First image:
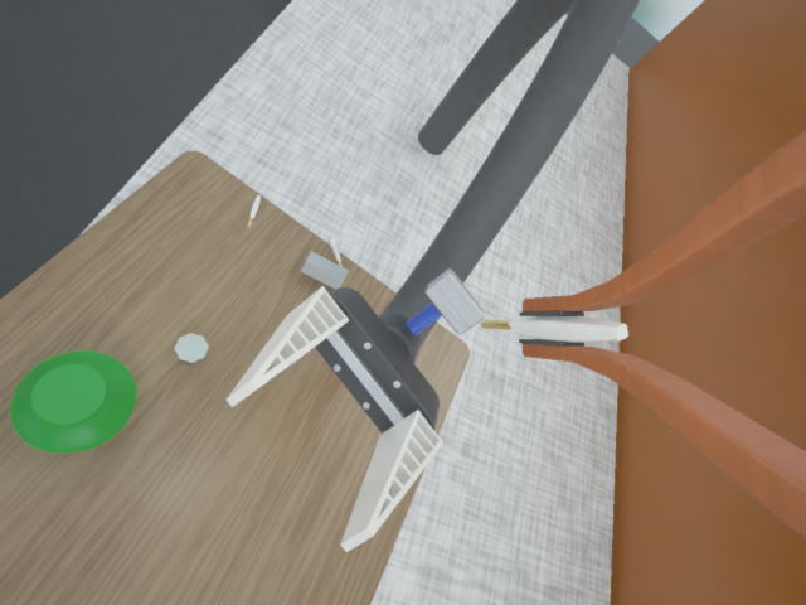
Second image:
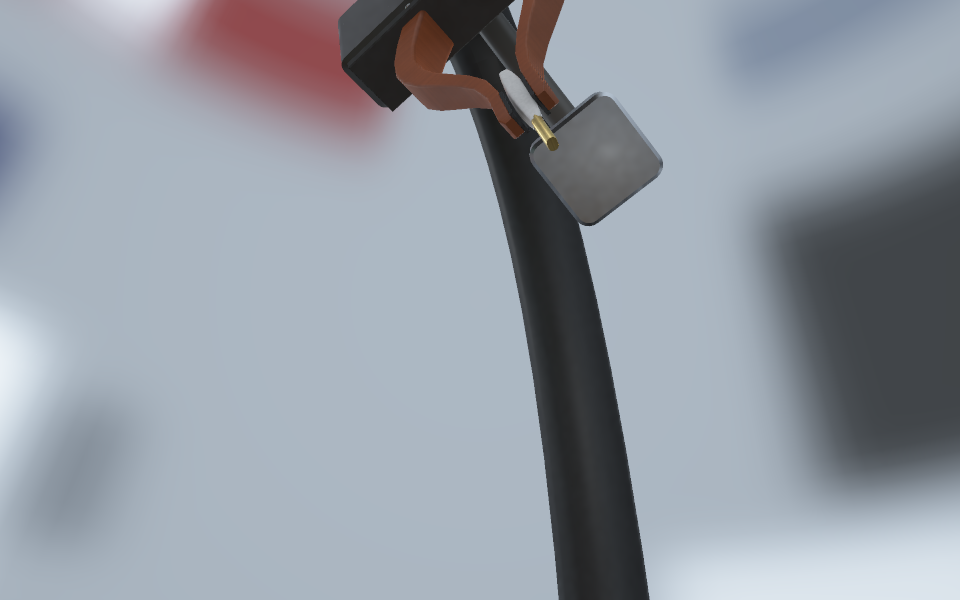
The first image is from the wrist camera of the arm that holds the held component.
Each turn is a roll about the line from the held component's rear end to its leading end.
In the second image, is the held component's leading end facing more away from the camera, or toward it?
toward
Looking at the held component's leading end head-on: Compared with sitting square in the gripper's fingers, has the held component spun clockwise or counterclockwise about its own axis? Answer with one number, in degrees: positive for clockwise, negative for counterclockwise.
16.9
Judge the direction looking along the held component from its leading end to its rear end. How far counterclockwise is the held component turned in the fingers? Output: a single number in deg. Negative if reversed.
-16.9
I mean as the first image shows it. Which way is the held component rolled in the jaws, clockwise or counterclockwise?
counterclockwise
